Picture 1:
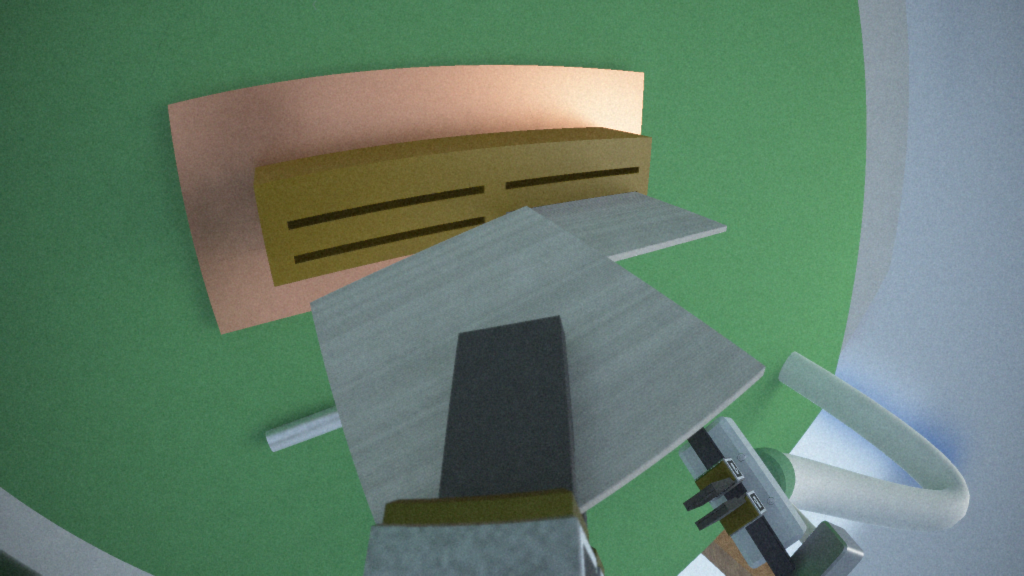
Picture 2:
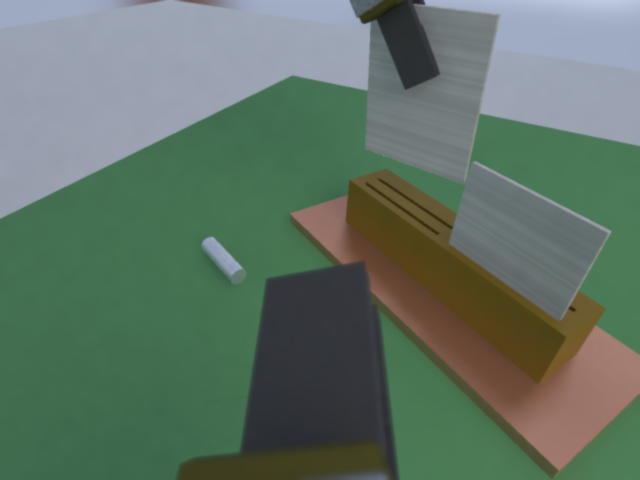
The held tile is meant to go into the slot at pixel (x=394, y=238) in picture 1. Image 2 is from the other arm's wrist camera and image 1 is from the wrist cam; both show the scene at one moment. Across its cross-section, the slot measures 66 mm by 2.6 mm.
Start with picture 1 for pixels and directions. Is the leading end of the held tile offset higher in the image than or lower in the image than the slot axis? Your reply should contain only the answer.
higher

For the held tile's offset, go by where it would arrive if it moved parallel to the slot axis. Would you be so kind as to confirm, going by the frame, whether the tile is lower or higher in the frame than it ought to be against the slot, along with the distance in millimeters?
Higher, 4.0 mm

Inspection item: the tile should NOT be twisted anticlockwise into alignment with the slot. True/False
True

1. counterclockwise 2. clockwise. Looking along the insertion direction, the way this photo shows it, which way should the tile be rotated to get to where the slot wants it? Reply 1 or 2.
2

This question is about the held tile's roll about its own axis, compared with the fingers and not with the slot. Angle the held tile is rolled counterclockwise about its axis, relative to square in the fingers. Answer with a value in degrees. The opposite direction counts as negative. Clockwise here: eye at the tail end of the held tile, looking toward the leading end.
-6

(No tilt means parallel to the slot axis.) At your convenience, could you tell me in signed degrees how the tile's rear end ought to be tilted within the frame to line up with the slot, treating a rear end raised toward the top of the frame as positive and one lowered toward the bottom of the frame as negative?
+4°

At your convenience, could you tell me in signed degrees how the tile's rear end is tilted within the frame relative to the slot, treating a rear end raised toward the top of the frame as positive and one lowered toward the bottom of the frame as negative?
-4°

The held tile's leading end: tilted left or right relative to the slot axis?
right
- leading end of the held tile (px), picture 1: (422, 254)
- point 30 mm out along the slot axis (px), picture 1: (426, 271)
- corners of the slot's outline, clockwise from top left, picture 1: (294, 256), (484, 216), (484, 223), (296, 264)
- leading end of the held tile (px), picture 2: (411, 164)
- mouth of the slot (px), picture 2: (398, 206)
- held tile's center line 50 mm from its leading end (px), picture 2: (422, 75)
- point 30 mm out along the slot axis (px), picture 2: (407, 161)
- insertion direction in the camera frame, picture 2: [-0.04, 0.79, 0.61]
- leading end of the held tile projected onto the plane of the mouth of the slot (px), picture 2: (404, 204)
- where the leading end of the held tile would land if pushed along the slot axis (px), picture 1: (394, 226)

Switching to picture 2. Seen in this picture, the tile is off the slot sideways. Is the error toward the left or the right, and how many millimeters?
Toward the right, 2.9 mm

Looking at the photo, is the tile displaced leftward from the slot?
No
